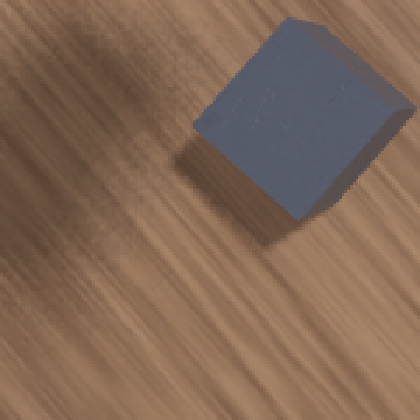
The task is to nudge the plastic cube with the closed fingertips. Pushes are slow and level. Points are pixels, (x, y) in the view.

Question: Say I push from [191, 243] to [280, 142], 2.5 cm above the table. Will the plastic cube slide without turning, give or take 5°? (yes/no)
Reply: yes
